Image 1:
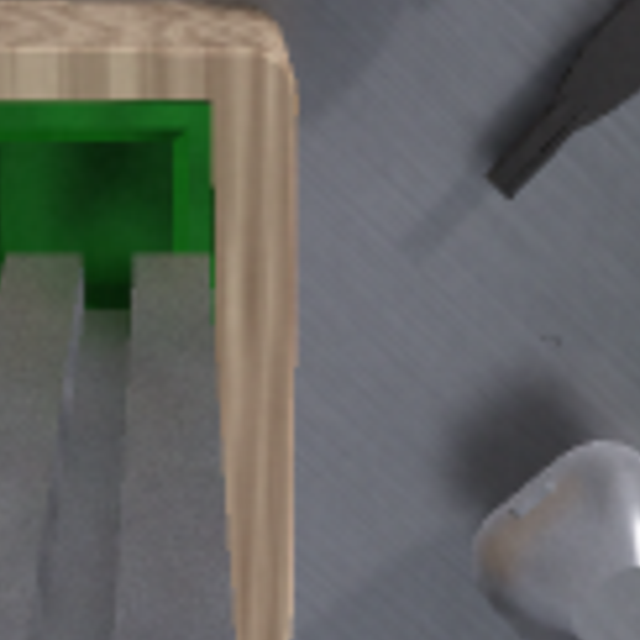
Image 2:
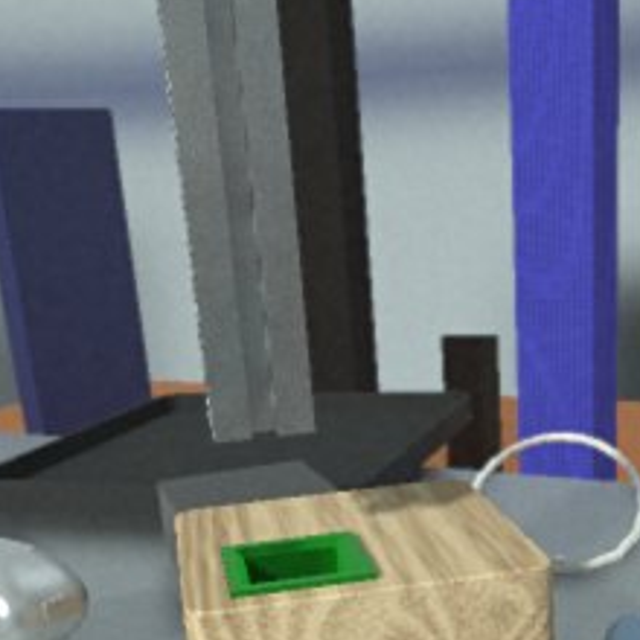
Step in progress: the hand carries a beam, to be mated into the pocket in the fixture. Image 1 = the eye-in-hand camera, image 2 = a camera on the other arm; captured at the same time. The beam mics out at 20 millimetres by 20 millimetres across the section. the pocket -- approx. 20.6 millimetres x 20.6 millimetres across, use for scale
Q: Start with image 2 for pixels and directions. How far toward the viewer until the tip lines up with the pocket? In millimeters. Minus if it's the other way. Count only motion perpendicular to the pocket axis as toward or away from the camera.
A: 5.0
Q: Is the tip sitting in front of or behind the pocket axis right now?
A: Behind
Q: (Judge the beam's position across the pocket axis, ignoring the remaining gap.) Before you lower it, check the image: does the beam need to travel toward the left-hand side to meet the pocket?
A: No
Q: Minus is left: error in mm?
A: -4.3 mm
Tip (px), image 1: (110, 351)
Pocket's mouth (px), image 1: (79, 238)
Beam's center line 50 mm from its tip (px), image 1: (96, 515)
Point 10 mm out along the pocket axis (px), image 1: (76, 259)
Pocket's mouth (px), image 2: (295, 559)
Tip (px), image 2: (260, 427)
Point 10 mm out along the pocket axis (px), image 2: (290, 513)
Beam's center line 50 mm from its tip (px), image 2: (232, 168)
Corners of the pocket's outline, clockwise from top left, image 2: (242, 550), (335, 538), (351, 568), (250, 581)
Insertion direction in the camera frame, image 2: [0.07, 0.93, 0.35]
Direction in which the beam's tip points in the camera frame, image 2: [0.07, 0.93, 0.35]
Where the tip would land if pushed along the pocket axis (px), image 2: (274, 553)
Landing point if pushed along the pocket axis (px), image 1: (115, 285)
